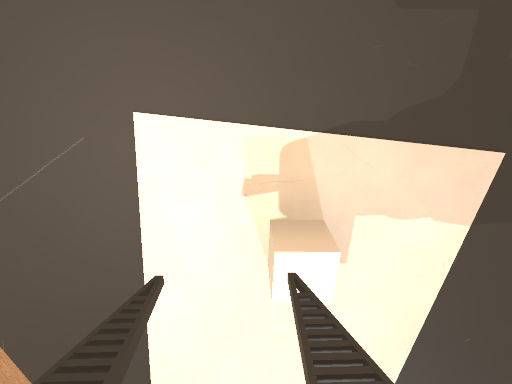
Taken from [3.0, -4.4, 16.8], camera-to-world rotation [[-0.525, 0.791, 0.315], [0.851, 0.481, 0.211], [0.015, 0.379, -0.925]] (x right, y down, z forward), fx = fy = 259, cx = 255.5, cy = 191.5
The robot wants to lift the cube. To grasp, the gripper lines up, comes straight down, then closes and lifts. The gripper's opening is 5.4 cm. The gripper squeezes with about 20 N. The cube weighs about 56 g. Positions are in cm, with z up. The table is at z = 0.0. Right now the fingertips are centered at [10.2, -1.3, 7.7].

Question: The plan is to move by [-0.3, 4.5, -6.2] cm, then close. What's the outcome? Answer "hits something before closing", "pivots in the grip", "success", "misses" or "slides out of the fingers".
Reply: success
